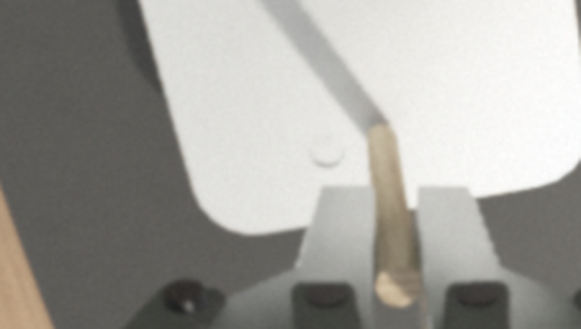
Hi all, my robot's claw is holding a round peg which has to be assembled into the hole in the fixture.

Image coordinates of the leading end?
(382,139)
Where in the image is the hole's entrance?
(326,152)
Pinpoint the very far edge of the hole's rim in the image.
(326,168)
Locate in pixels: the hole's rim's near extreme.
(327,137)
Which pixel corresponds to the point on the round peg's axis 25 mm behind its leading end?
(388,192)
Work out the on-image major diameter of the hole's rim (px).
34
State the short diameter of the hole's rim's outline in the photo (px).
30
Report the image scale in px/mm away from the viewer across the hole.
5.2
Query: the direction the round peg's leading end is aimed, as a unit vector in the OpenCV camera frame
[-0.03, -0.23, 0.97]
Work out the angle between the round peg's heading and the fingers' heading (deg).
6
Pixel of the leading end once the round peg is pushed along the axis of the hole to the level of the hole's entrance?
(381,135)
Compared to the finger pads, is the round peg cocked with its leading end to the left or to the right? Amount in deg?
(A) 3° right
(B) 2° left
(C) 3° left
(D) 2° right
B
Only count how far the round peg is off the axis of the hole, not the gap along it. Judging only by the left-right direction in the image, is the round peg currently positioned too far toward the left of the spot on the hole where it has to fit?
No
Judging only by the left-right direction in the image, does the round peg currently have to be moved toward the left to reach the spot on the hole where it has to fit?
Yes
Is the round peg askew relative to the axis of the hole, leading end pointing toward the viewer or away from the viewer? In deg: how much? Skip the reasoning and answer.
6° away
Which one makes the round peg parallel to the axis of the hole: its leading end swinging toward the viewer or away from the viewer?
Toward
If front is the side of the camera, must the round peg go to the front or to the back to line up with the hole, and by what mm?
To the back, 3.7 mm.
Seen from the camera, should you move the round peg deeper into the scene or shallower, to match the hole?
Deeper
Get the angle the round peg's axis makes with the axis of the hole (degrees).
6
